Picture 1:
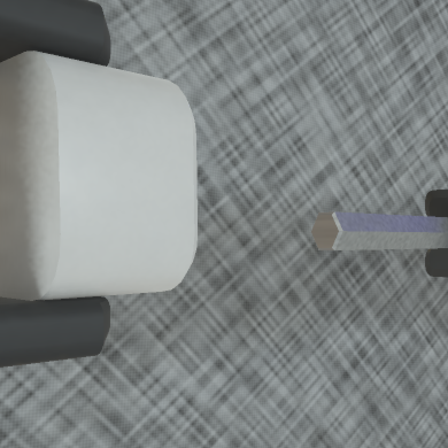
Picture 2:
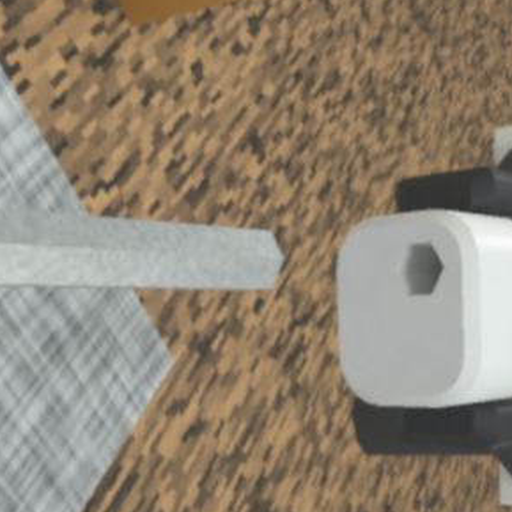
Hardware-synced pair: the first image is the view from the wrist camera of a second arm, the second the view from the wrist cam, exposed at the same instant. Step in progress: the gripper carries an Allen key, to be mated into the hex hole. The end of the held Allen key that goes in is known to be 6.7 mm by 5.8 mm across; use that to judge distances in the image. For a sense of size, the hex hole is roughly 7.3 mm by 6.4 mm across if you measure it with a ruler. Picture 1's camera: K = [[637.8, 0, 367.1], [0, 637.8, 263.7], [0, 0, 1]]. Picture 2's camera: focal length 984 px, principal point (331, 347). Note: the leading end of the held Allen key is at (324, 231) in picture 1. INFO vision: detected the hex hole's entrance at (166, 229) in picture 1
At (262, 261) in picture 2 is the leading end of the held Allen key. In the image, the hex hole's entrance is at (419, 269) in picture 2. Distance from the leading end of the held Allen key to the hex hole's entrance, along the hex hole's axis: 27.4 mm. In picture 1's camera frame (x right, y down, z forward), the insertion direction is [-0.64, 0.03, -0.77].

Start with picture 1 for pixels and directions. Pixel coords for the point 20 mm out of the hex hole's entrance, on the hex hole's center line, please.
(289, 230)

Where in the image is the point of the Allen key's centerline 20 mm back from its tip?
(402, 232)

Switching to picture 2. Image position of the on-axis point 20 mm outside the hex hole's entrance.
(310, 263)

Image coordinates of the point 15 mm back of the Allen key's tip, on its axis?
(144, 255)

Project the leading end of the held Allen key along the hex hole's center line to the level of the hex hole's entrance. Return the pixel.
(419, 269)

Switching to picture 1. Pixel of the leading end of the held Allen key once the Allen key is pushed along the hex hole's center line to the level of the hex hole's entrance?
(166, 229)

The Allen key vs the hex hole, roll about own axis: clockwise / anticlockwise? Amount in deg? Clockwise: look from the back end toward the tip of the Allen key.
0 degrees

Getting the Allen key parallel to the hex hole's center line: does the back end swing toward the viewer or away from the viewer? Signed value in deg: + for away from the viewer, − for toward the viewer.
0

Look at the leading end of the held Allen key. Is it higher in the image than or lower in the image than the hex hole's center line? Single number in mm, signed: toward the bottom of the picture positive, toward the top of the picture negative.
0

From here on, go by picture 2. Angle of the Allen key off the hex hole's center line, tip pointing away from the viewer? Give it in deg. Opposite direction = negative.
0

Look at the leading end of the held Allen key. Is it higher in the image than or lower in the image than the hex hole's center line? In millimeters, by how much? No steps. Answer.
0 mm
